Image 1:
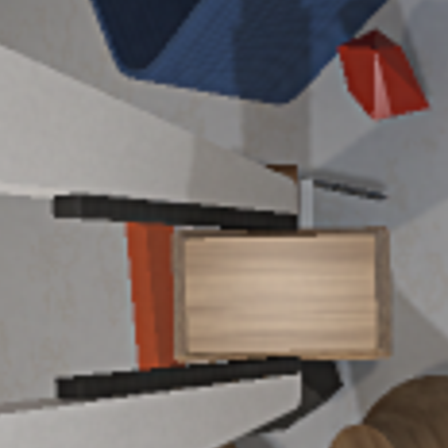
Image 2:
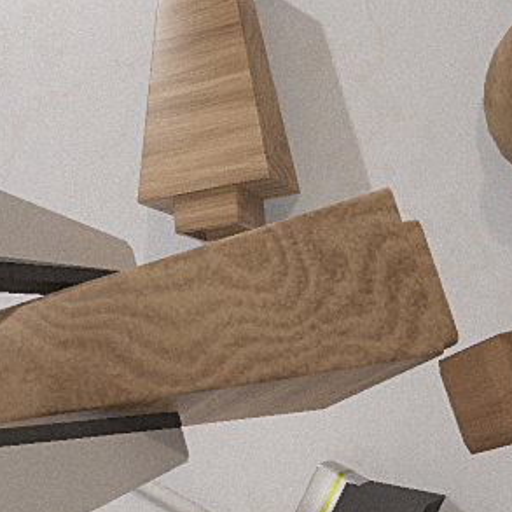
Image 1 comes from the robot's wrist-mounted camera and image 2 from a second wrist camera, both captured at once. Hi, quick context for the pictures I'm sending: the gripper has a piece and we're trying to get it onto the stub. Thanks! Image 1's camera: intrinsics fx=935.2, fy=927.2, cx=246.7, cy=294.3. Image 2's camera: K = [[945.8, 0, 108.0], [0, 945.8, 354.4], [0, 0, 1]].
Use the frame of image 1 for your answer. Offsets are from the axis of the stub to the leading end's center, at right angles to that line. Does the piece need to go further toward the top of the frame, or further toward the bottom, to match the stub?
Further toward the top

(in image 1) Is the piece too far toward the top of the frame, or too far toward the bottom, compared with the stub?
Too far toward the bottom

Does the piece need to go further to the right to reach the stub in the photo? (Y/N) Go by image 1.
N
